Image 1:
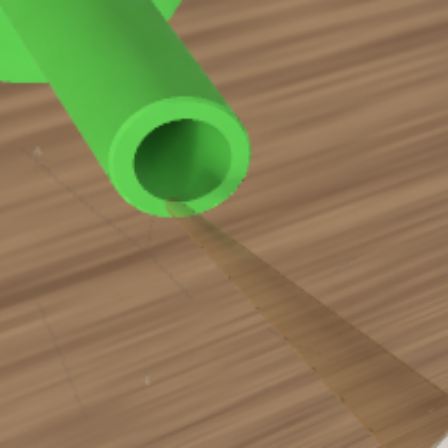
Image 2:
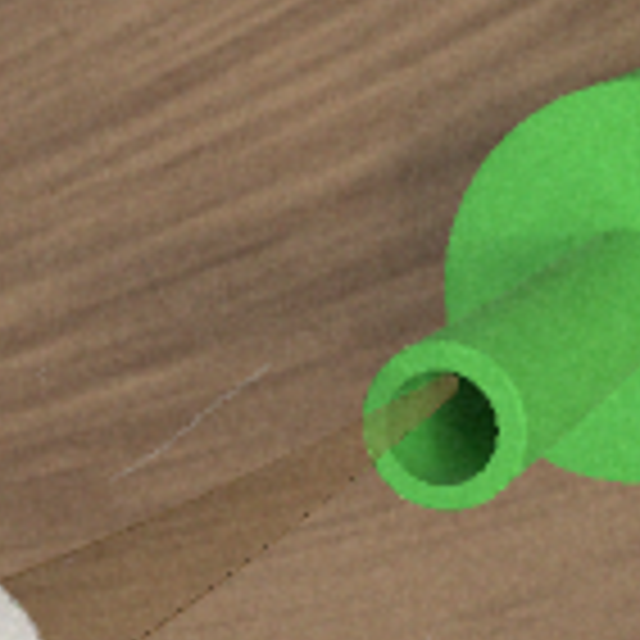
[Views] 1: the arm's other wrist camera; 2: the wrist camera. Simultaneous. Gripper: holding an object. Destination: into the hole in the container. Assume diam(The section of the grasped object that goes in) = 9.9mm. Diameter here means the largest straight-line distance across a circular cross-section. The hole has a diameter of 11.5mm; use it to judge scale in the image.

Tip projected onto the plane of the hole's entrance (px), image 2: (456, 378)
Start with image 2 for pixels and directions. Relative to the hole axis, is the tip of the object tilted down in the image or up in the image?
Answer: Up
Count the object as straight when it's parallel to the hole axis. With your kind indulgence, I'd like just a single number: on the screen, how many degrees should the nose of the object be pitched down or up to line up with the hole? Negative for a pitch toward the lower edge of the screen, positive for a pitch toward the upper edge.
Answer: -8°
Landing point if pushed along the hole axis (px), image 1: (167, 196)
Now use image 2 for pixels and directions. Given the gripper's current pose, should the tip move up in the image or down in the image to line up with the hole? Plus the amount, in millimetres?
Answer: 5.0 mm down
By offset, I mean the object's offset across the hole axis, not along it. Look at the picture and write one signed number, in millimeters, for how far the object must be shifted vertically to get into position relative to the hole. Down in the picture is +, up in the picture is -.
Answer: +5.0 mm
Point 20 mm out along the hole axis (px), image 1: (257, 268)
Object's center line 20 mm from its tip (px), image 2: (314, 473)
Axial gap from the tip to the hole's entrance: 1.5 mm
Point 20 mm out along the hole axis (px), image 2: (335, 498)
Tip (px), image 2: (449, 383)
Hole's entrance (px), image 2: (440, 428)
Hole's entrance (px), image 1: (184, 161)
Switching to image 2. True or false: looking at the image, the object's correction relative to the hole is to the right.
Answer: False
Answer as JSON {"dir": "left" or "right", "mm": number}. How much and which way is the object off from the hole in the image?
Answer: {"dir": "right", "mm": 1.3}
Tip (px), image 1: (172, 204)
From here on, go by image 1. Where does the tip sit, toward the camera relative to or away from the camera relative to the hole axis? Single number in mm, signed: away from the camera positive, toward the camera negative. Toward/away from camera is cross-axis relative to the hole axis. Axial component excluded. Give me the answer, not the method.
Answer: +3.3
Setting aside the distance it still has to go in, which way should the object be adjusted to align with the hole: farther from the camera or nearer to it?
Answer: Nearer
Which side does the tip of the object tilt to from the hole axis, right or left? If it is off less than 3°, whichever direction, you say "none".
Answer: Left
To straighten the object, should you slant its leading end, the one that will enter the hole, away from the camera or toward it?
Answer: toward
